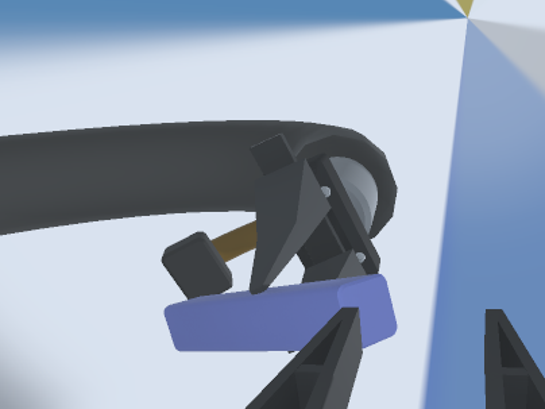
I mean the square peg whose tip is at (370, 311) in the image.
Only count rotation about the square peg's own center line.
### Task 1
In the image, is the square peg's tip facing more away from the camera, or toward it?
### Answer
toward

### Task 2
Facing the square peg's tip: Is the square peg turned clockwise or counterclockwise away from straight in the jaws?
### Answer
clockwise

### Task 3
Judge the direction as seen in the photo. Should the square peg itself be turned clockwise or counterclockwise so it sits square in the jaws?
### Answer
counterclockwise

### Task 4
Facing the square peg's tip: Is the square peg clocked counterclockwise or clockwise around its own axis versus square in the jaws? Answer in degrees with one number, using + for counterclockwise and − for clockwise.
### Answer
-18

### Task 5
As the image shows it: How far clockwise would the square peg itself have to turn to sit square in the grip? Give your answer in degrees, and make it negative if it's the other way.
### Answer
-18
